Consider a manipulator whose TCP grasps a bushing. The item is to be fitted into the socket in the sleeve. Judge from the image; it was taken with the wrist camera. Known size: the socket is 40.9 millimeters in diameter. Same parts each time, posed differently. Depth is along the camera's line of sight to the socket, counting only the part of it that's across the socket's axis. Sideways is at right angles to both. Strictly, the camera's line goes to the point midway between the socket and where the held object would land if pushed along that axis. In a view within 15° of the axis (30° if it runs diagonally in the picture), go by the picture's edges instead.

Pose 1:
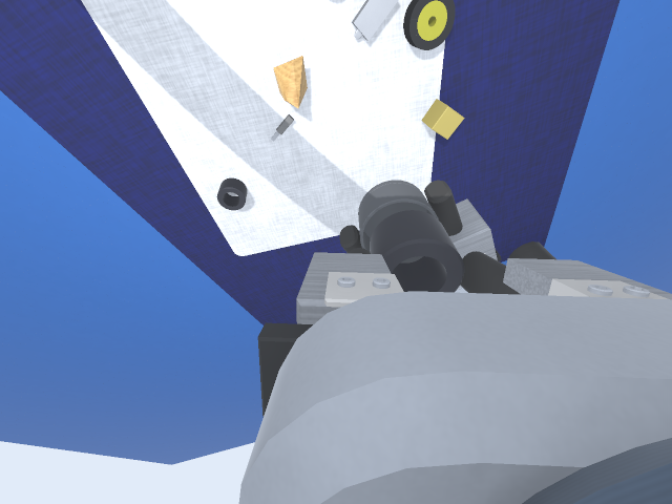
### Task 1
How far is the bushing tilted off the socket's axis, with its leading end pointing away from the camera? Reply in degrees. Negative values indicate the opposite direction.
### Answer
1
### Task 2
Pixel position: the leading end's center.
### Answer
[407, 244]

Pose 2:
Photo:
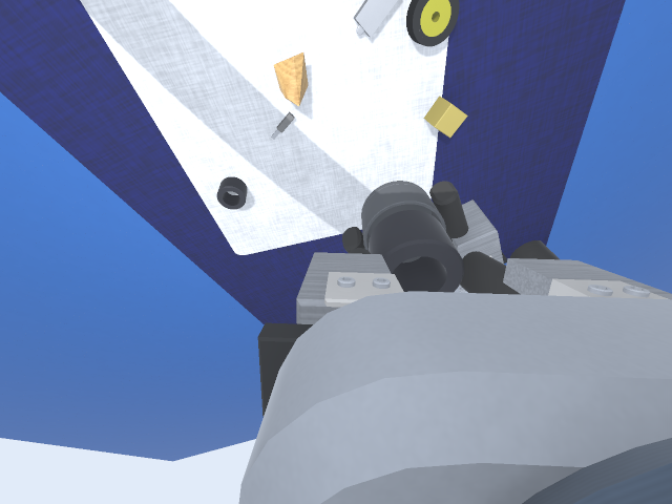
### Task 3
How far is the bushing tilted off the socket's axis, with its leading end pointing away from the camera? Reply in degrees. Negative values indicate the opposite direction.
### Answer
0
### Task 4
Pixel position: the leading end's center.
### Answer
[406, 244]

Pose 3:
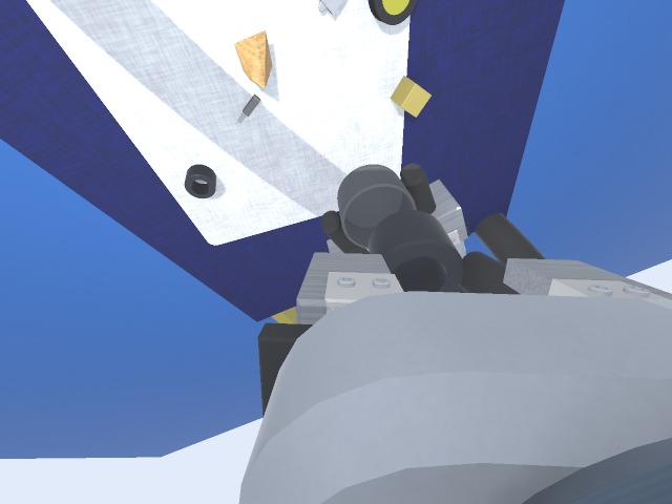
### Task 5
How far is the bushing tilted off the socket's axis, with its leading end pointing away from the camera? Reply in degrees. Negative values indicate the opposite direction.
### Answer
6
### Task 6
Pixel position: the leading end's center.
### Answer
[406, 244]

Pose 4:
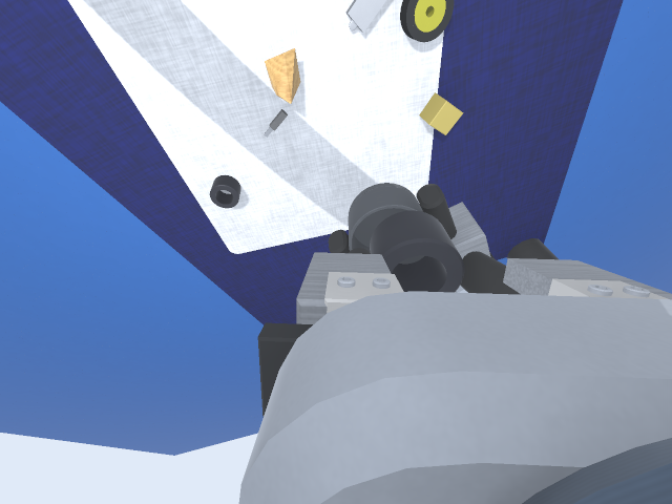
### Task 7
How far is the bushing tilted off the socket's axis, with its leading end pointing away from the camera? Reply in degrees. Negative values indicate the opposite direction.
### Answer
3
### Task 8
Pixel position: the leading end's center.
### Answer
[407, 245]

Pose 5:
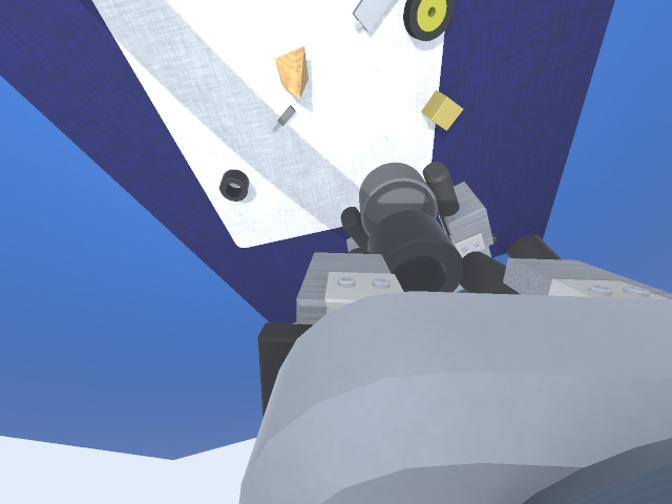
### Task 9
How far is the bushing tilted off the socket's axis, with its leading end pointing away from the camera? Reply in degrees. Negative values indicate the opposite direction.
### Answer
0
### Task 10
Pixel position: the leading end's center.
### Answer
[405, 244]

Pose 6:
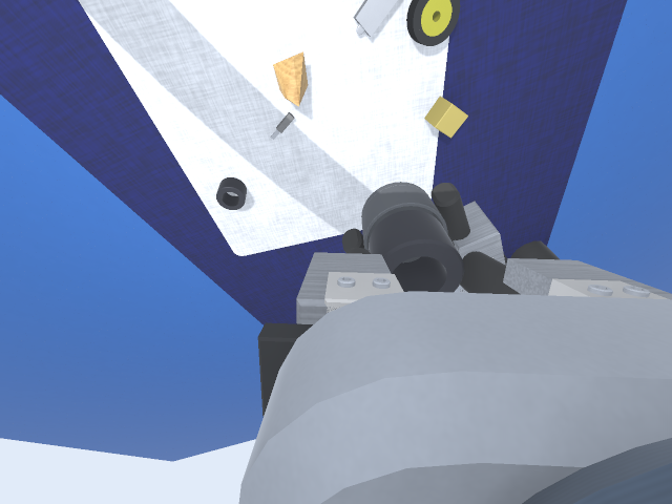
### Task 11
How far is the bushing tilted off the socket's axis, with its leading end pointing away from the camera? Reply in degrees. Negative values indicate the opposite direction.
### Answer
0
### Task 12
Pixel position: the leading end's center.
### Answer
[406, 244]

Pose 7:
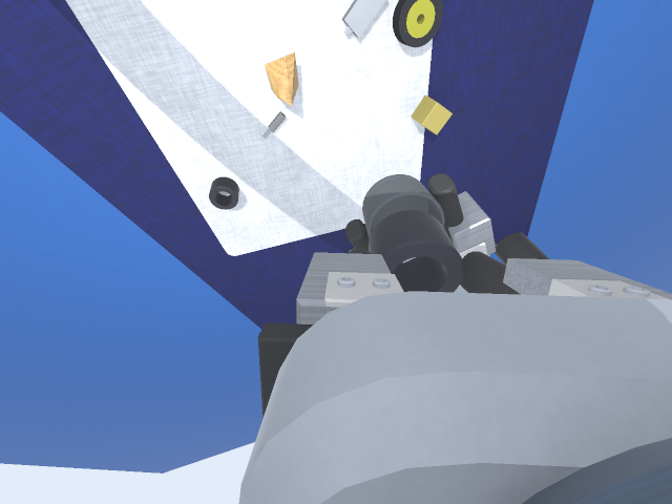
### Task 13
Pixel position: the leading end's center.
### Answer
[406, 244]

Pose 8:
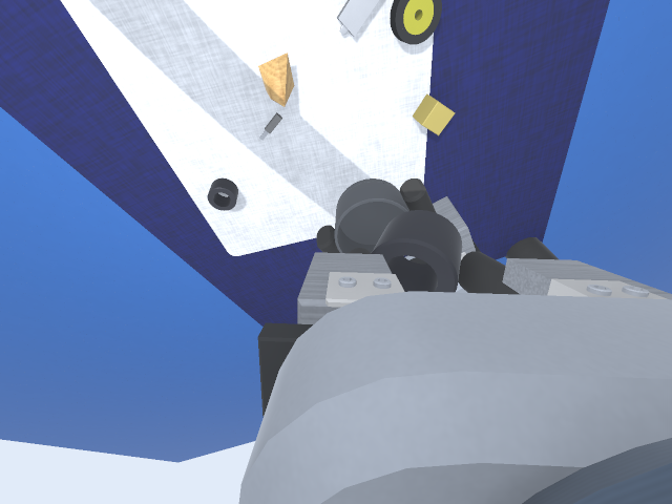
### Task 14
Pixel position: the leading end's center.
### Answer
[420, 244]
